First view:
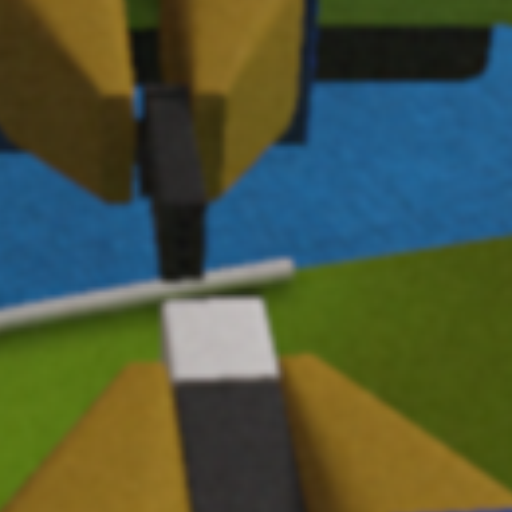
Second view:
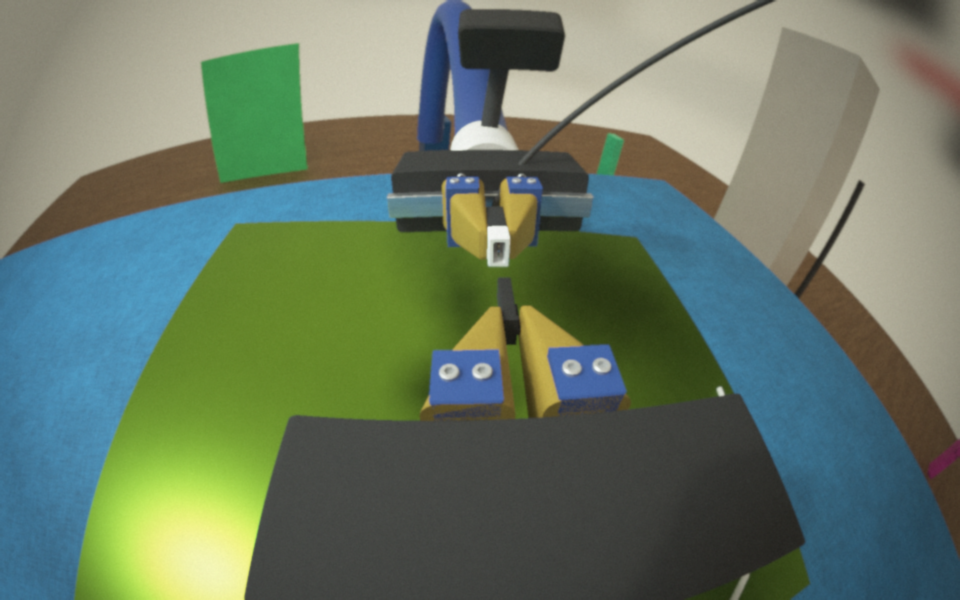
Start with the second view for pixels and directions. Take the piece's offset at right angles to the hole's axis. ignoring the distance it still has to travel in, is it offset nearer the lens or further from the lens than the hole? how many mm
further from the lens, 2.5 mm

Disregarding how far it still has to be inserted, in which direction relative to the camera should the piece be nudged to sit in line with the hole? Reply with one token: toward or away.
toward

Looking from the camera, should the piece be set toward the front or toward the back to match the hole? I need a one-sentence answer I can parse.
It should be set toward the front.
